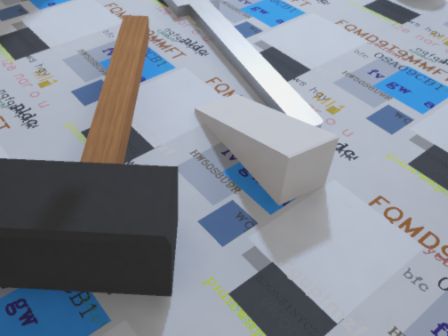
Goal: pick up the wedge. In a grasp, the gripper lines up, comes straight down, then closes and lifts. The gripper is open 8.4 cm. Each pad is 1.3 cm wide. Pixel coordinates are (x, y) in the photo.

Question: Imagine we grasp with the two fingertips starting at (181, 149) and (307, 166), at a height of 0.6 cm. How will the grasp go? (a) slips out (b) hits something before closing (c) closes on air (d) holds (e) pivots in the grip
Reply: b
